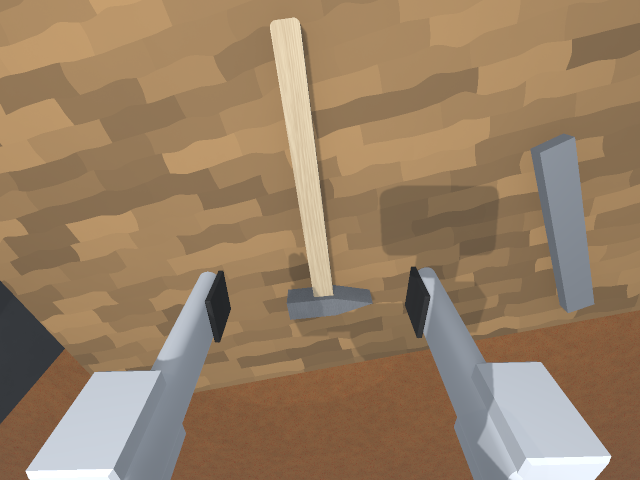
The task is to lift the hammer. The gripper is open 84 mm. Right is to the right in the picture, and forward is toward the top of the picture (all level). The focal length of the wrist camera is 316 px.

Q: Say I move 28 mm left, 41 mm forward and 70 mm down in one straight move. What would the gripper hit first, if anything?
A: Nothing

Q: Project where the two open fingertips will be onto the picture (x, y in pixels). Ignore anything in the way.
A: (198, 161) and (339, 159)

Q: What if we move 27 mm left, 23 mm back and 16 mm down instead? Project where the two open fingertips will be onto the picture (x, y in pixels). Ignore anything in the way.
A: (191, 305) and (345, 302)

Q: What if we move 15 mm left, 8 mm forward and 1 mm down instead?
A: (193, 274) and (376, 271)

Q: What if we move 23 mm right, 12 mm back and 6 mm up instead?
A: (276, 317) and (454, 313)
